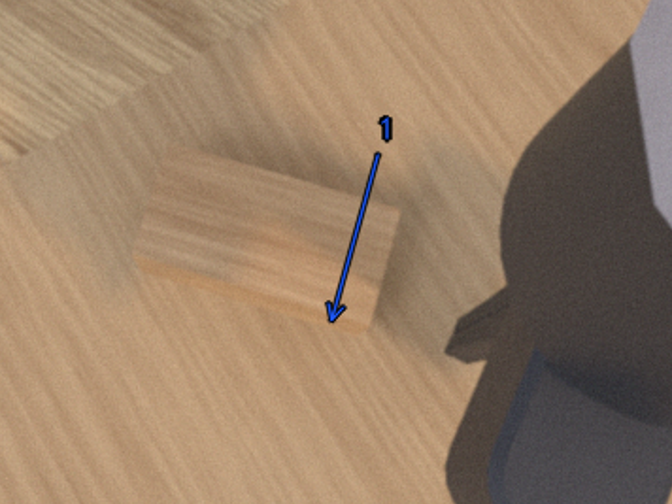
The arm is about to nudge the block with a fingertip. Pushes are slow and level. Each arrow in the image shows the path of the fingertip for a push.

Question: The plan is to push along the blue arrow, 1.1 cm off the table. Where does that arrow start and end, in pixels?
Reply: From (378, 154) to (331, 320)

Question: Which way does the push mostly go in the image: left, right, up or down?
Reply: down

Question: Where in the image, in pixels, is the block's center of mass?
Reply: (265, 241)

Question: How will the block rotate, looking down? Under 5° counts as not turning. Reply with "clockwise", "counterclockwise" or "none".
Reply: clockwise
